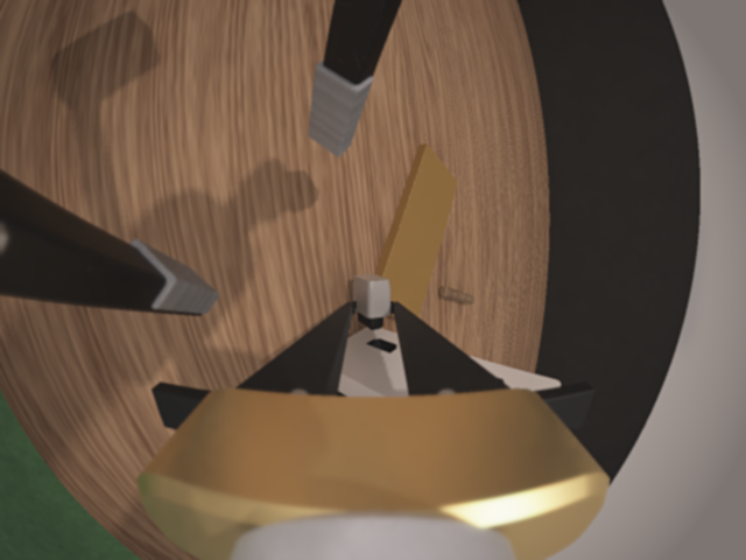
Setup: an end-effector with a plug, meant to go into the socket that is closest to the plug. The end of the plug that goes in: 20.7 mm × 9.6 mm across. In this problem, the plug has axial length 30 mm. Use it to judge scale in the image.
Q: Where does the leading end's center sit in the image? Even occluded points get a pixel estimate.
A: [371, 324]
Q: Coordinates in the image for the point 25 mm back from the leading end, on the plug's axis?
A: [371, 285]
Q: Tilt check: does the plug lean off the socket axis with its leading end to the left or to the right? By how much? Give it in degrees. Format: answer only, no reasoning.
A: Left, 8°
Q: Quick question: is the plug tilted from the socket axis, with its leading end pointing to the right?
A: No
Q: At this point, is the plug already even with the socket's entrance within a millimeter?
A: No
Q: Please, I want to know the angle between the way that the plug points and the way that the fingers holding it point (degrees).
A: 90°
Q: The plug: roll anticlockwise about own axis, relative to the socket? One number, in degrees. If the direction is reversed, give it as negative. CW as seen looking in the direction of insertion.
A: -19
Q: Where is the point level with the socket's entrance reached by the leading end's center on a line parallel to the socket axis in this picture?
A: [373, 342]
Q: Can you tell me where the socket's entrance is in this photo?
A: [382, 344]
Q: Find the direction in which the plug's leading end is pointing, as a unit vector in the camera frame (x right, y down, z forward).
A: [0.00, 0.98, 0.19]
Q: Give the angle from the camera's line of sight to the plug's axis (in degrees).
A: 71°
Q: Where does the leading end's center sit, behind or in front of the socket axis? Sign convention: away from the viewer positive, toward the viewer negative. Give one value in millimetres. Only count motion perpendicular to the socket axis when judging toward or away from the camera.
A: 4.7
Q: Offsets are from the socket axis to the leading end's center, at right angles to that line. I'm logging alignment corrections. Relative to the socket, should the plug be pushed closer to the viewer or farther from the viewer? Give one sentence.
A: It should be pushed closer to the viewer.
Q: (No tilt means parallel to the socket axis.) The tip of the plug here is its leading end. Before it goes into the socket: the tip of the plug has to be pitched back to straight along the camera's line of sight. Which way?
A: Away from the lens
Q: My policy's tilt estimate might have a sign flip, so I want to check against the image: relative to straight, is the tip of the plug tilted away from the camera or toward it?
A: The tip is tilted toward the camera.
